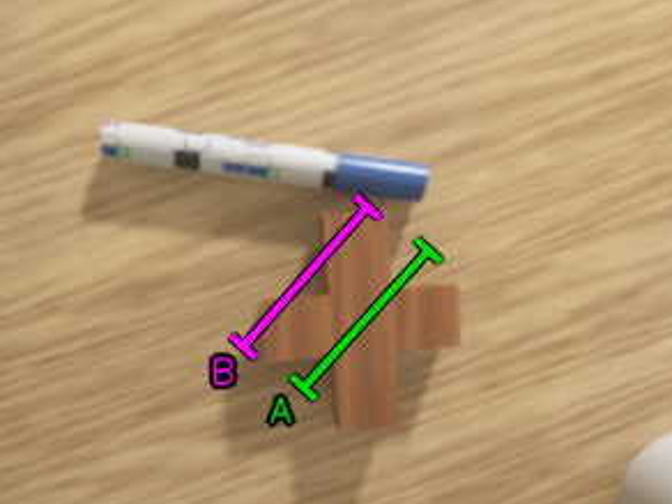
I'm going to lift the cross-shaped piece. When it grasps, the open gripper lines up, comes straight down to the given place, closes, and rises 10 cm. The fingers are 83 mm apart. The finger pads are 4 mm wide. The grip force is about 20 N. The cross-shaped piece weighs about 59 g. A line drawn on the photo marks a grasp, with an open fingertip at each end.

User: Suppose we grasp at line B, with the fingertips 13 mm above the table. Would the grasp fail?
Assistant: Yes
